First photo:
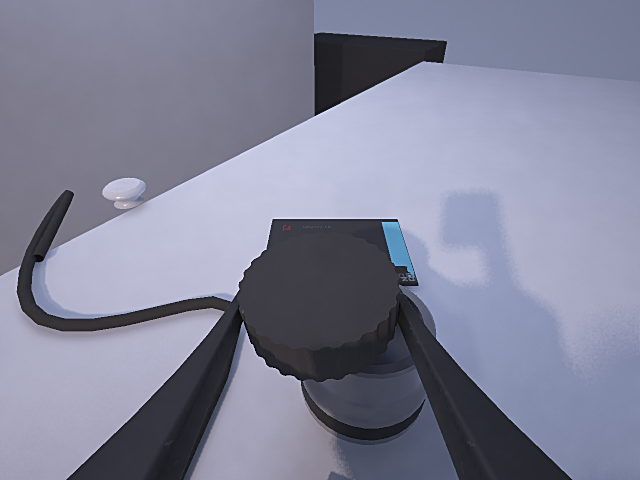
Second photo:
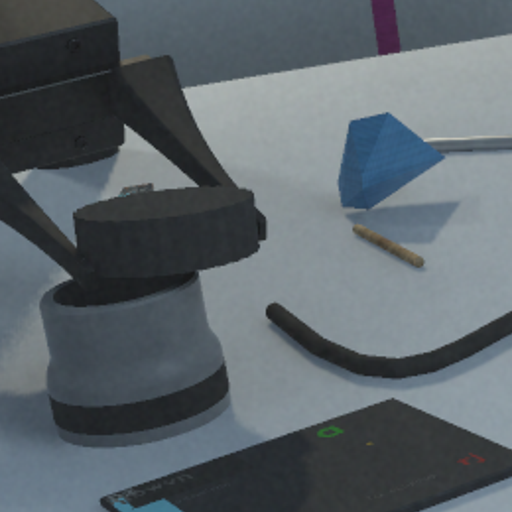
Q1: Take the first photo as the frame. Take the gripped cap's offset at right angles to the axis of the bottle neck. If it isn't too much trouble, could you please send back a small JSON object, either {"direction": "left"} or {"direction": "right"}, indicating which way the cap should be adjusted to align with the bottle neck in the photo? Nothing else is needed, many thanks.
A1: {"direction": "right"}

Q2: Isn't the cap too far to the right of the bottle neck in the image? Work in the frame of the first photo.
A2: No

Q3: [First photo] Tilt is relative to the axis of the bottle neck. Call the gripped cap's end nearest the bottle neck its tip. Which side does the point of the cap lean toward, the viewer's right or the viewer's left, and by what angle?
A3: The viewer's right, 5°

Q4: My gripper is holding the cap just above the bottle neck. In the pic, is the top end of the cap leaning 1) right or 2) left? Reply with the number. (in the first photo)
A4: 2

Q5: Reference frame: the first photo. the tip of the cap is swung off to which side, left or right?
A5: right

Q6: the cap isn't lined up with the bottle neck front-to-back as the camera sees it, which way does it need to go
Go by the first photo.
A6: back, away from the camera

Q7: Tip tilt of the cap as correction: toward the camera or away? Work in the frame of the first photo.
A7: As correction, the tip should be tilted 2° toward the camera.
